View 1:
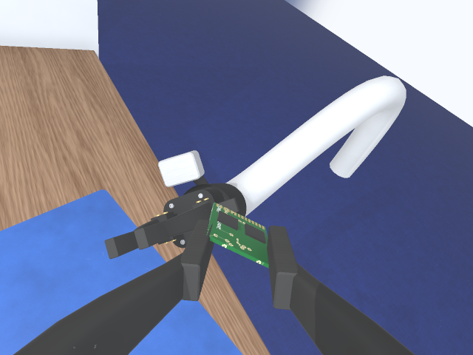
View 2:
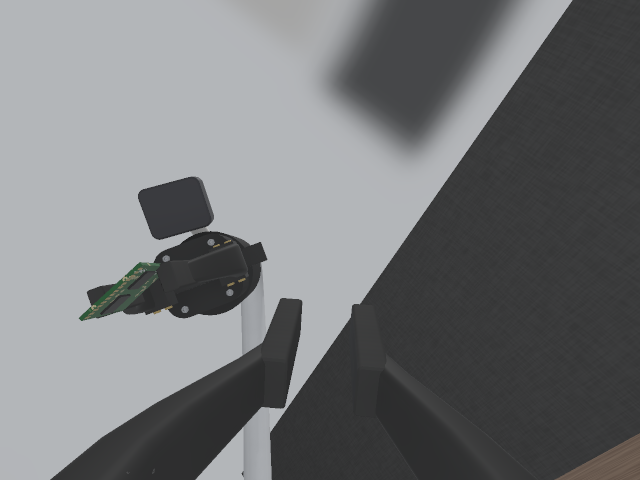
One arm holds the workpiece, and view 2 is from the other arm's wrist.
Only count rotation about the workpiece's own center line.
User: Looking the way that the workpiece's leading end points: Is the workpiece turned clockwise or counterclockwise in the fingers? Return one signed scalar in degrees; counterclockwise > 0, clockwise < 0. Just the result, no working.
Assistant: -24

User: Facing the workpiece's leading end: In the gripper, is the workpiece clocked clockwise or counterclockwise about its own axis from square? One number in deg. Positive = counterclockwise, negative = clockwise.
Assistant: 24

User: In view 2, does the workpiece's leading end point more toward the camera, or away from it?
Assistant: toward
